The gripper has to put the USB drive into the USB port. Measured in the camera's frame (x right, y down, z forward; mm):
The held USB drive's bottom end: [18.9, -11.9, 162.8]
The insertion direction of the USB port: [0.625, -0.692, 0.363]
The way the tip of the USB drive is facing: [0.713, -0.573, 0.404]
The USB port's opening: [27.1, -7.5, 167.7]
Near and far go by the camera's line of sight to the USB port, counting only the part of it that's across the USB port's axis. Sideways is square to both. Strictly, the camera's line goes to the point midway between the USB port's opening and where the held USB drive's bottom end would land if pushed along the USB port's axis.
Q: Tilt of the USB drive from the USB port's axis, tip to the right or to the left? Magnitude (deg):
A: Right, 8.1 degrees
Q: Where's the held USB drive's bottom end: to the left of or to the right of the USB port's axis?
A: Left
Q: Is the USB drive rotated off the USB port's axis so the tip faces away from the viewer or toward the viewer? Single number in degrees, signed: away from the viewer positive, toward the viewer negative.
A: 3.4
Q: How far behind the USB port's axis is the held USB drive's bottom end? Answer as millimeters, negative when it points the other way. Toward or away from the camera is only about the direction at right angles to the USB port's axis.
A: -4.4
